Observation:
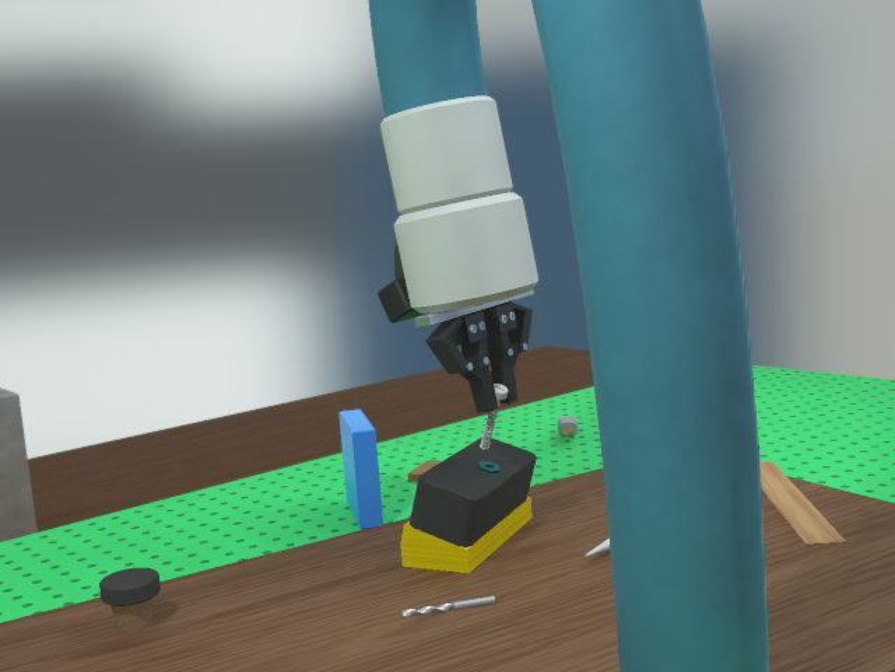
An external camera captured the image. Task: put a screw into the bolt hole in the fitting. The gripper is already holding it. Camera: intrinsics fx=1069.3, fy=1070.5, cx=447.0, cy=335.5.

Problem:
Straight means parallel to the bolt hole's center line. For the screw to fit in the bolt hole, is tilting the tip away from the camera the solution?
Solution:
No
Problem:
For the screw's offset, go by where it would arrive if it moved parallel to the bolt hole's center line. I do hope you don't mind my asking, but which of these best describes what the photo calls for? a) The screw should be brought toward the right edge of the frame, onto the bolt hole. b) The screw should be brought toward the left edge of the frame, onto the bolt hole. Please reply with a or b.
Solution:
a
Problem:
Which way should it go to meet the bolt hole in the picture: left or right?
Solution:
Right
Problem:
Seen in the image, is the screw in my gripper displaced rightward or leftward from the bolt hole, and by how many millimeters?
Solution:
Leftward, 5.7 mm
